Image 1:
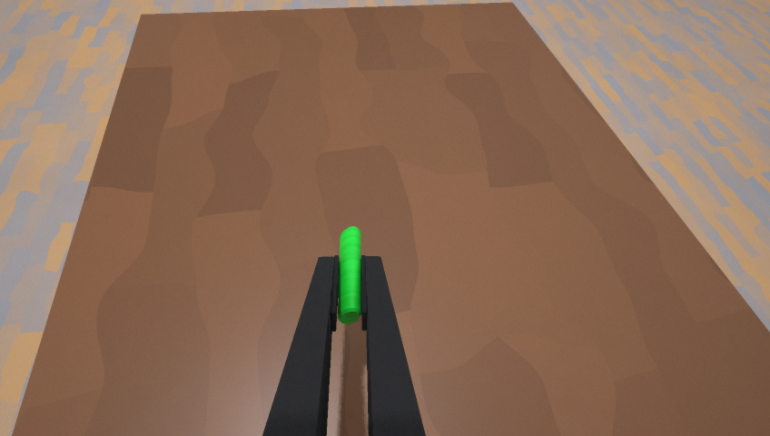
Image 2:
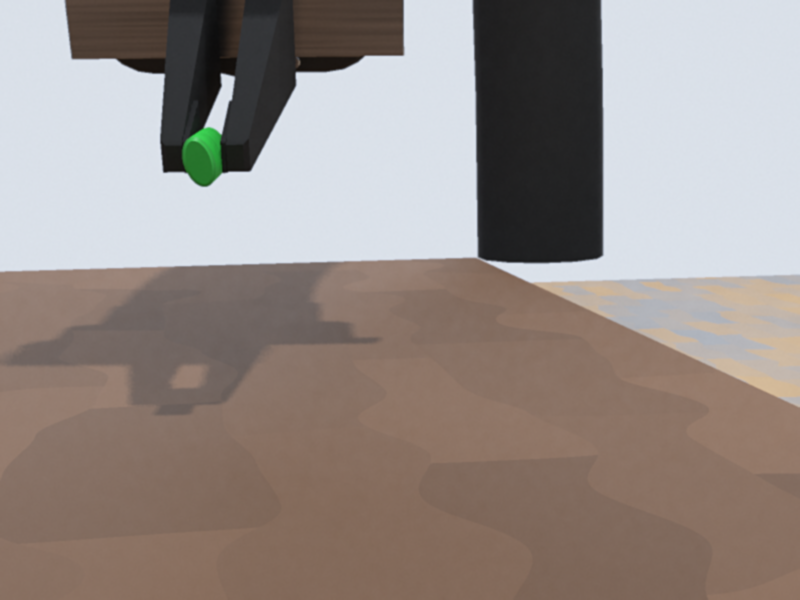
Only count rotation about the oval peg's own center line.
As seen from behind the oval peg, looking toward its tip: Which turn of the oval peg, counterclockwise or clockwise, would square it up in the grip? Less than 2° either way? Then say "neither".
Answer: Counterclockwise
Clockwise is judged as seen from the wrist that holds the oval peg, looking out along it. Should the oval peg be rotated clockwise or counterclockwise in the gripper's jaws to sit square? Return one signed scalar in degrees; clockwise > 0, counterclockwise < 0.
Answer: -16
